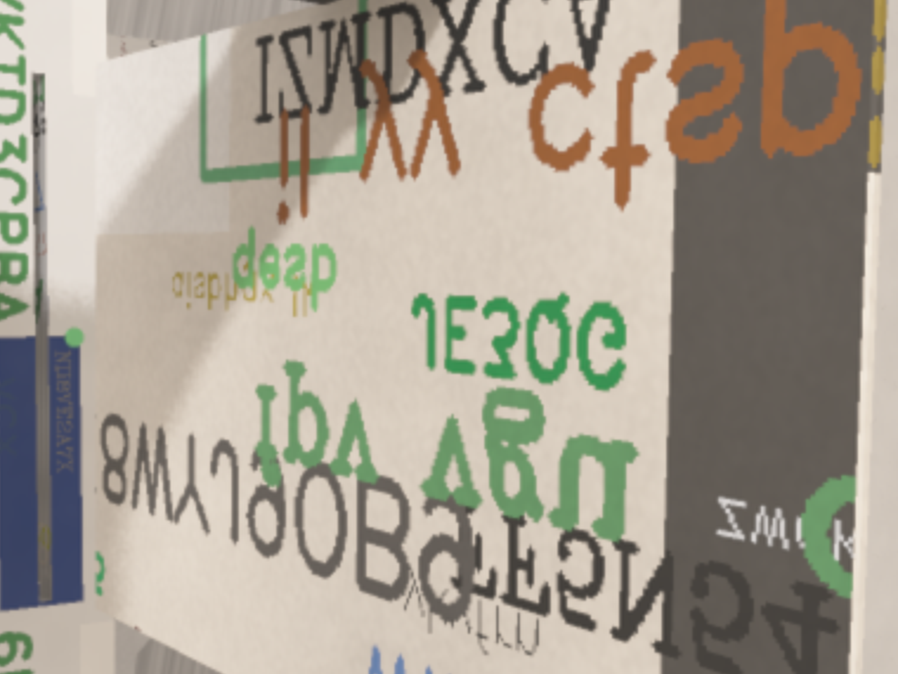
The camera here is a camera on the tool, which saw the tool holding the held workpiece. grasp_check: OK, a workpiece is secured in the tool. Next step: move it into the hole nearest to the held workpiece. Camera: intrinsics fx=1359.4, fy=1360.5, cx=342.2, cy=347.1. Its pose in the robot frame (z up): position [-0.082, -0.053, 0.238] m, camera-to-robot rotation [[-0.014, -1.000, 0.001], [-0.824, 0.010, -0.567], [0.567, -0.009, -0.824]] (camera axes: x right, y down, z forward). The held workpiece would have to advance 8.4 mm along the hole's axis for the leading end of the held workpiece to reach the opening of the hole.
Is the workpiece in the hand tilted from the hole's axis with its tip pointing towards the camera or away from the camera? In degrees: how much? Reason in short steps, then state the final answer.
Tip at (99, 339)
50 mm back along its center line: (405, 378)
If it were straight, that would be at (402, 328)
The difference has a component of 2.2 px away from the camera
At about 11.56 px/mm, that's 2.2 / 11.56 = 0.2 mm
Its tail end leans asin(0.2 / 50) = 0° that way
Answer: 0°

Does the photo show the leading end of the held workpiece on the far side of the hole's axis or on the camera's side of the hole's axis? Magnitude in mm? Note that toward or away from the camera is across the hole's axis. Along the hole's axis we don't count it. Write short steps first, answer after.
Tip at (99, 339), hole at (41, 337)
Gap along the axis ≈ 8.4 mm
Pushed straight in, it lands at (65, 340)
Its miss has a component of 23.6 px away from the camera
Scale that way ≈ 9.1 px/mm
Offset = 23.6 / 9.1 = 2.6 mm
Answer: Far side, 2.6 mm

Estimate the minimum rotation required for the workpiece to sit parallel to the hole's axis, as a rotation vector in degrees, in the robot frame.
[0, 4, 0]

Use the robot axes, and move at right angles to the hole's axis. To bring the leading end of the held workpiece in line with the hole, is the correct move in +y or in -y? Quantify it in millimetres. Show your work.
Move down in the image ≈ -0.4 mm, along [-1.00, -0.03, 0.00]
Move away from the camera ≈ -2.6 mm, along [0.03, -1.00, 0.00]
y: -0.4 × -0.03 + -2.6 × -1.0 = 2.6 mm
Answer: +y, 2.6 mm

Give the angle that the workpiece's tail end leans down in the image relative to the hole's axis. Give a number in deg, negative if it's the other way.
4

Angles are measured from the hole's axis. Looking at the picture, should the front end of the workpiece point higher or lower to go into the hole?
lower

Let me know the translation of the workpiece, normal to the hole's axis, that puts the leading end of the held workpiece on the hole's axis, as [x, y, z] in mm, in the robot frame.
[0.3, 2.6, 0.0]
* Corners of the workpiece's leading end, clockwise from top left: (95, 77), (103, 78), (102, 593), (94, 594)
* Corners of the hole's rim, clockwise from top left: (31, 81), (45, 82), (51, 592), (38, 593)
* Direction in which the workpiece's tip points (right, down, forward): [-0.57, -0.06, 0.82]
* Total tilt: 4°
